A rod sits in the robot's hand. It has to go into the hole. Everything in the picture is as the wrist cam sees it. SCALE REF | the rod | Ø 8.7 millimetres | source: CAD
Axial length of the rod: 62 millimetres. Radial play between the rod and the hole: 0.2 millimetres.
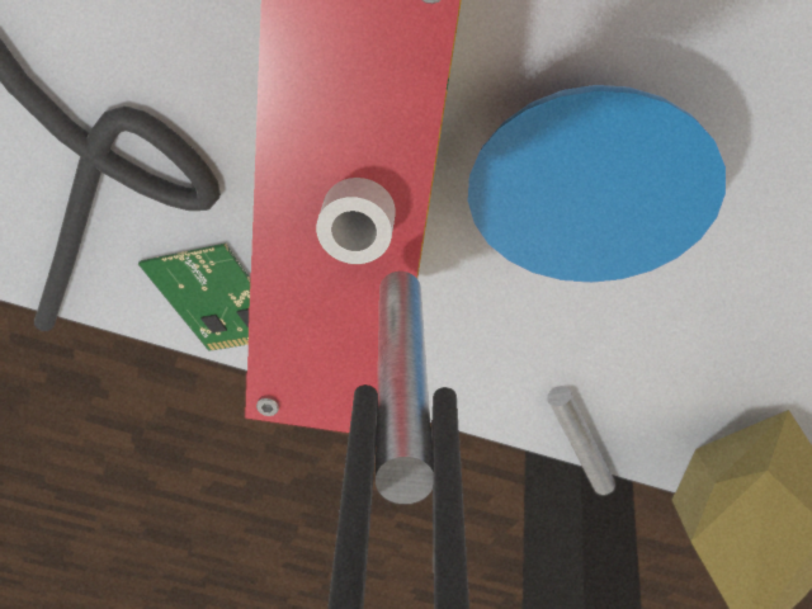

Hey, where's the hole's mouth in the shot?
(354, 231)

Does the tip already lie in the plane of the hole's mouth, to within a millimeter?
yes

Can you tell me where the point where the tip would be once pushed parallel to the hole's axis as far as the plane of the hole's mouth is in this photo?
(400, 288)

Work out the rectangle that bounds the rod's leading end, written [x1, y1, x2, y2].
[379, 271, 421, 308]

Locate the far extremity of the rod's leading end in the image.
(396, 308)

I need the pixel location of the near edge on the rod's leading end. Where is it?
(403, 271)

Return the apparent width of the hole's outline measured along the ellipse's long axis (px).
46 px

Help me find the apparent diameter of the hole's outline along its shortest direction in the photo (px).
40 px

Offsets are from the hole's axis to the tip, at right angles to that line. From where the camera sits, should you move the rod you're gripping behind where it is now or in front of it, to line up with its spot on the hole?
In front

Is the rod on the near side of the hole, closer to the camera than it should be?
No

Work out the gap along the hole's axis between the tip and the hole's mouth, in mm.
0.7 mm

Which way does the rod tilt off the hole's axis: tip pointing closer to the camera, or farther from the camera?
farther

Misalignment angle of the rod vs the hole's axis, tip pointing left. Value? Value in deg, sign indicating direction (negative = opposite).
+4

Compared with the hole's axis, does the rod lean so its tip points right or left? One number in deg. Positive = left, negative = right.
+4
